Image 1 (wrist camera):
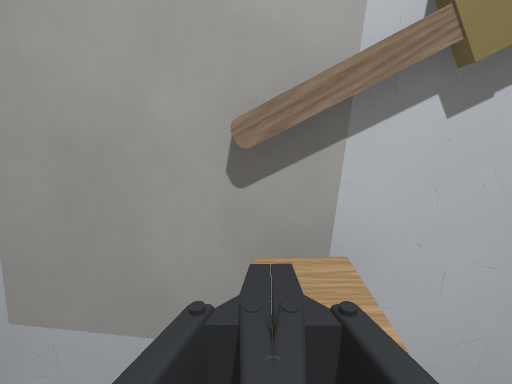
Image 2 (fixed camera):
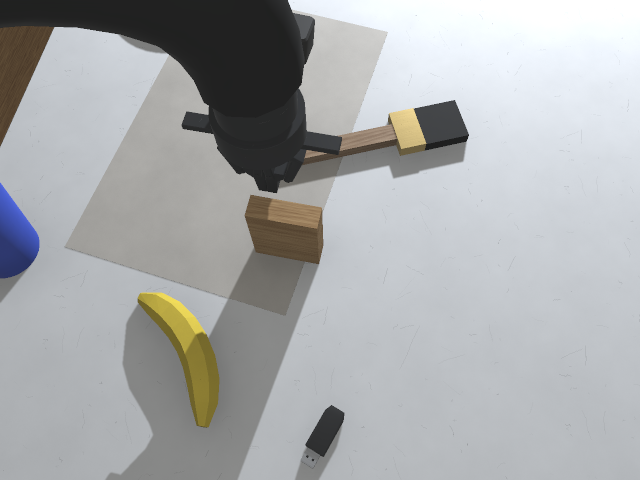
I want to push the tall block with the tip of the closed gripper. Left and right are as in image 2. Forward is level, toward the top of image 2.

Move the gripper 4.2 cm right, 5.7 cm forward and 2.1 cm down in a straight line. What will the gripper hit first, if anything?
Nothing
